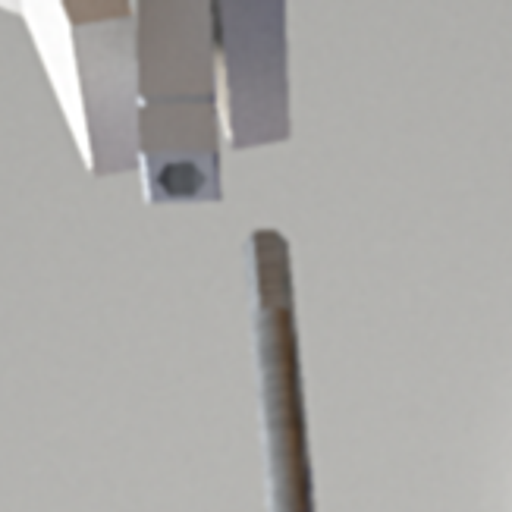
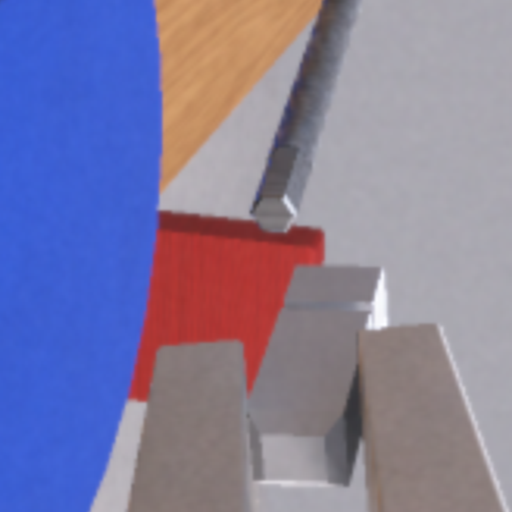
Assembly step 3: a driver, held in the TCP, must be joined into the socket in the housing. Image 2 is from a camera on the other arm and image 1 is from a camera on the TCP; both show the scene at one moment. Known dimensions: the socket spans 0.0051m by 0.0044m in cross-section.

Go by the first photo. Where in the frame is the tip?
(265, 242)
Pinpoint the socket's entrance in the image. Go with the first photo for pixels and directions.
(181, 179)
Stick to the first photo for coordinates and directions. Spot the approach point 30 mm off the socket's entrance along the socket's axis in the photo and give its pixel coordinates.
(189, 421)
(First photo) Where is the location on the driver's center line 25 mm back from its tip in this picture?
(285, 451)
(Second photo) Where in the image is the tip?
(273, 214)
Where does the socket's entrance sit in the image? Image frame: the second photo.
(342, 298)
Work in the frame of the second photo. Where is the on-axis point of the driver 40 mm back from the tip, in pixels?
(328, 43)
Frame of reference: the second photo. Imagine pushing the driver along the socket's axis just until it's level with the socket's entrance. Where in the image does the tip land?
(250, 272)
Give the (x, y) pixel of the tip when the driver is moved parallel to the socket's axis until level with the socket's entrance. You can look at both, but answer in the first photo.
(260, 159)
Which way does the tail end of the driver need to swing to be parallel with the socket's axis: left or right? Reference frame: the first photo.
left
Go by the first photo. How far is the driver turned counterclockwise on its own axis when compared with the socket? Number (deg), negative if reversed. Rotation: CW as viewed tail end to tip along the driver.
1.4
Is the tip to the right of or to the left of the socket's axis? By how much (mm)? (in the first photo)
right, 8 mm
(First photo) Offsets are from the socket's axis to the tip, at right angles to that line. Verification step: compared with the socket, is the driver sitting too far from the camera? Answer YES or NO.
NO
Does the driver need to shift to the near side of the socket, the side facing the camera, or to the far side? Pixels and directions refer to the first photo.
far
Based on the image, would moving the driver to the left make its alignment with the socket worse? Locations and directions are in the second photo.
Yes
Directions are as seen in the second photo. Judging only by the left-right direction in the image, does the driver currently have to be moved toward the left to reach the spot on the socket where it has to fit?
No
